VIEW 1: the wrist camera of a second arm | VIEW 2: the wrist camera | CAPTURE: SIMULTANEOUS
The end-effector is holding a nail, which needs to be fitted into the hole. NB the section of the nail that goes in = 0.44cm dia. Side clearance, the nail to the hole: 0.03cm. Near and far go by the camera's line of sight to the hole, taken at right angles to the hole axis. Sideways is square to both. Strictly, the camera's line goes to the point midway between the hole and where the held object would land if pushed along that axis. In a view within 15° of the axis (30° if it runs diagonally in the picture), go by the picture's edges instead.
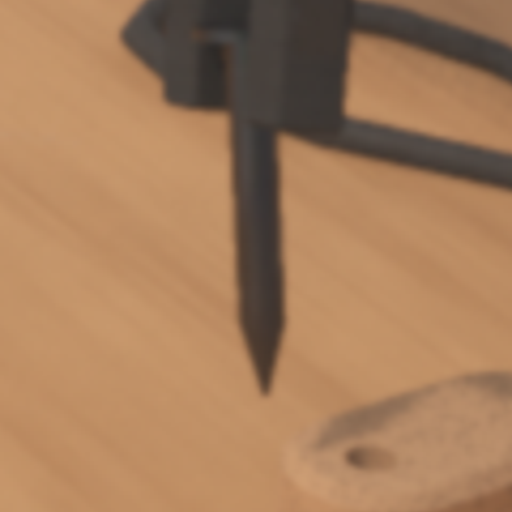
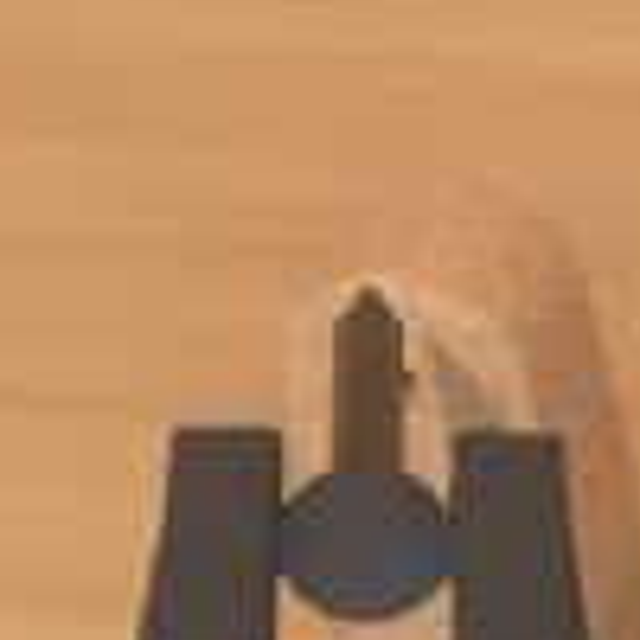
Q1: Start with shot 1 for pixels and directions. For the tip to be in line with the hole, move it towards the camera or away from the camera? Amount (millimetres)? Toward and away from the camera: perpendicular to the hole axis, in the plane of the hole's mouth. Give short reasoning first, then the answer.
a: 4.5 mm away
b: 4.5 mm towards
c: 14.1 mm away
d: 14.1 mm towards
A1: Shot 1: tip at (265, 396), hole at (371, 458)
Shot 2: tip at (369, 288), hole at (383, 387)
Let g be the gap along the axis, d the offset away from shot 1's camera, and s the offset to the right in shot 1
s ≈ -10.0 mm
In shot 1 it looks 4.3 mm out along the axis: 0.89 g + 0.46 d + 0.01 s = 4.3
In shot 2 it looks -4.2 mm across the axis (right is positive): 1.0 d - 0.03 s = -4.2
Solving: g = 7.3 mm, d = -4.5 mm
=> a

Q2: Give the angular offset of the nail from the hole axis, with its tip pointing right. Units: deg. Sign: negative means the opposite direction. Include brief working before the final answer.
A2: Tip at (265, 396)
30 mm back along its center line: (250, 48)
If it were straight, that would be at (291, 72)
The difference has a component of 45.2 px left
At about 11.85 px/mm, that's 45.2 / 11.85 = 3.8 mm
Its tail end leans asin(3.8 / 30) = 7° that way, so its tip points right
=> +7

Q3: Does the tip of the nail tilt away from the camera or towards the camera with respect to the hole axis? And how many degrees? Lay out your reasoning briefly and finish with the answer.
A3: If it were straight, the nail would be seen about 63° from end-on
It's seen about 78° from end-on
Its tail end leans 78 - 63 = 15° away from the camera, so its tip points towards the camera
=> Towards, 15 degrees
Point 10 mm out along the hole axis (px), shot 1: (381, 359)
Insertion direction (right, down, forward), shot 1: [-0.12, 0.79, 0.60]
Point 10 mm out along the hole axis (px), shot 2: (338, 455)
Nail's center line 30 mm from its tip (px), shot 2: (365, 531)
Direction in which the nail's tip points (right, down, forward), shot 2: [0.07, -0.46, 0.89]
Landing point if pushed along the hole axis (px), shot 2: (402, 241)
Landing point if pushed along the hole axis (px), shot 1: (259, 470)
